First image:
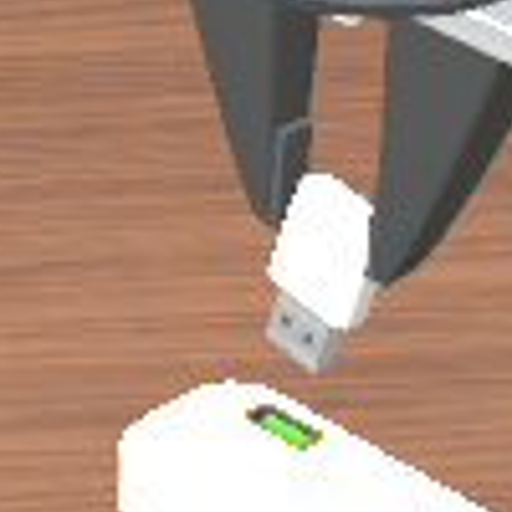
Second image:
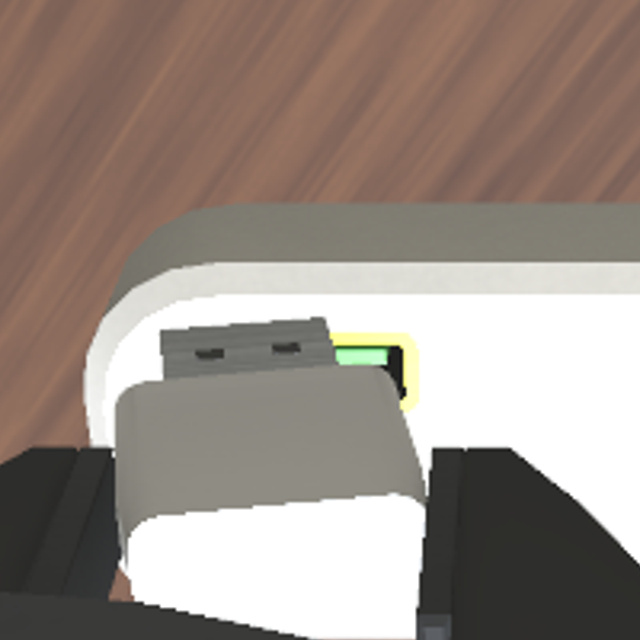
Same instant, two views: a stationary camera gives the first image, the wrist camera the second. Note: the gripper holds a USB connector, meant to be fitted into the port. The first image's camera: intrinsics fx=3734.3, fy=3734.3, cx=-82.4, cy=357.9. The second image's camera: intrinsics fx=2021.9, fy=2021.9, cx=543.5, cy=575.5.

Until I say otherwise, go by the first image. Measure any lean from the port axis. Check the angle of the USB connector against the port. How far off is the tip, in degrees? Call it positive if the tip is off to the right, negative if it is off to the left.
-11°
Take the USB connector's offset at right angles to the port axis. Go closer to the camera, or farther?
Closer.
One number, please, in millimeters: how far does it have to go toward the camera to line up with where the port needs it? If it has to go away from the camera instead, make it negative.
+8.3 mm
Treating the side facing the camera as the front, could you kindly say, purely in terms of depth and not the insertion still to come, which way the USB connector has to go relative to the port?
Toward the front
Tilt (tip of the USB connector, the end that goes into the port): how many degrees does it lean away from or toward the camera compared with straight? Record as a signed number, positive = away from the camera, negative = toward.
4°
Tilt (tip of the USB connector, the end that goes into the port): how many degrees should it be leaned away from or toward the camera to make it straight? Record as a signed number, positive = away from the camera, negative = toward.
-4°
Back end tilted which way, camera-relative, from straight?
Toward the camera.
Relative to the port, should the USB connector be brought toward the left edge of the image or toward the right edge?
It should be brought toward the left edge.
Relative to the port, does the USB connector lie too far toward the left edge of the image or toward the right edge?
It lies too far toward the right edge.
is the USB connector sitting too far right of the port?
yes
